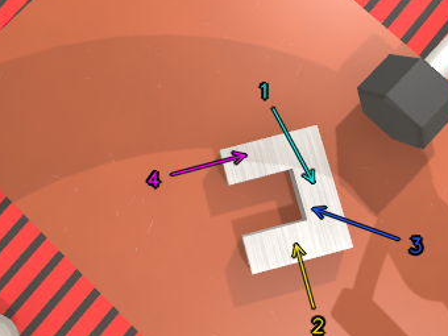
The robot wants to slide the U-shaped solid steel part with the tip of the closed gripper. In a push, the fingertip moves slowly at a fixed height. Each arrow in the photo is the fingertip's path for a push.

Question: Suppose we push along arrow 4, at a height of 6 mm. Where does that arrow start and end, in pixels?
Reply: From (171, 174) to (244, 155)

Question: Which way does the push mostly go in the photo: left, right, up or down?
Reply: right

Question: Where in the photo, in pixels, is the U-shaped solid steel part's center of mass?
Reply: (289, 196)

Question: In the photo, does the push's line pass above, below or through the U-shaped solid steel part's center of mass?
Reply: Above it

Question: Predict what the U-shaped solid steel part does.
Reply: It slides, and turns clockwise by about 15° (seen from above).
